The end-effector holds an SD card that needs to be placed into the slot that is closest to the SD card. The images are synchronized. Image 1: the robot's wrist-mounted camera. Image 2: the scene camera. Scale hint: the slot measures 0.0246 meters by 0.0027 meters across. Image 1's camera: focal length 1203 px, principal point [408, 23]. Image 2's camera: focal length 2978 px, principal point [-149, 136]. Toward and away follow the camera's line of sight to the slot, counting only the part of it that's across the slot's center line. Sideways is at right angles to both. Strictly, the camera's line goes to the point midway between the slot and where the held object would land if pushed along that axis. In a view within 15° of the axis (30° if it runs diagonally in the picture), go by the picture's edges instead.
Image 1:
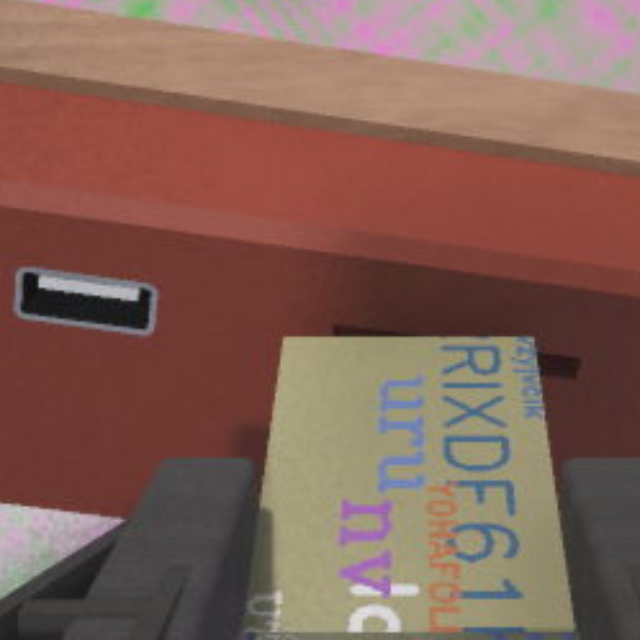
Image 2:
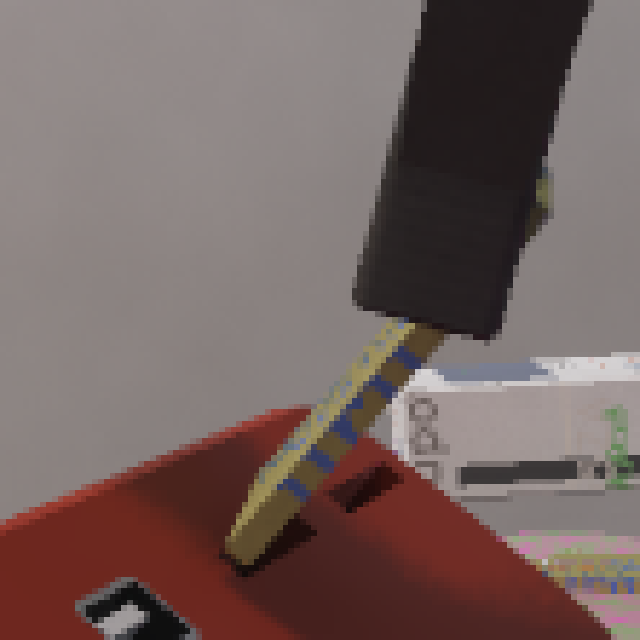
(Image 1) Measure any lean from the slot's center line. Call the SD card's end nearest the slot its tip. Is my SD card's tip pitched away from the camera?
No.
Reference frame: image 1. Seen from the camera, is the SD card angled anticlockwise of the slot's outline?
Yes
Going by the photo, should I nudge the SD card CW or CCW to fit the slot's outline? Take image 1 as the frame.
Nudge it 9° CW.
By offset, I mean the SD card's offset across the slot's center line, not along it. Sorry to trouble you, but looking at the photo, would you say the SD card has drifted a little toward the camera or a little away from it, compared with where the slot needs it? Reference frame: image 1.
toward
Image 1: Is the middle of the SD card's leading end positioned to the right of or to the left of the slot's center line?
left
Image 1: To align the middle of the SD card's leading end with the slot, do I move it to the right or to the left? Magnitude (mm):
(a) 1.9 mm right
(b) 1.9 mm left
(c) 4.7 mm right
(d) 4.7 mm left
c
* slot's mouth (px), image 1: [456, 352]
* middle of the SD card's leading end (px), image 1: [408, 344]
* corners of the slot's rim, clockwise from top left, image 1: [335, 324], [581, 358], [575, 380], [331, 346]
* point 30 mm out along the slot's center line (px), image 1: [468, 606]
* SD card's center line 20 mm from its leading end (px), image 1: [408, 509]
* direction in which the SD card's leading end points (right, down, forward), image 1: [0.00, -0.43, 0.90]
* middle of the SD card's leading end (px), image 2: [252, 519]
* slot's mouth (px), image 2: [269, 543]
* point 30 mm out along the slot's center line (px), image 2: [520, 225]
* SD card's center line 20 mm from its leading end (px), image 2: [430, 311]
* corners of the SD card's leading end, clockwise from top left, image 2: [257, 475], [278, 492], [247, 568], [223, 548]
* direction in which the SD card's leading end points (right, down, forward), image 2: [-0.60, 0.77, 0.22]
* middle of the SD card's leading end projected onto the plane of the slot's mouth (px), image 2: [237, 538]
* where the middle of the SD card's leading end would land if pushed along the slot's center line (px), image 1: [408, 332]
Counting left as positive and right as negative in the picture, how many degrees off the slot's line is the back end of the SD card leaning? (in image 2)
-2°
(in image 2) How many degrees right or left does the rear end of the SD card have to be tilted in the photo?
2° left.
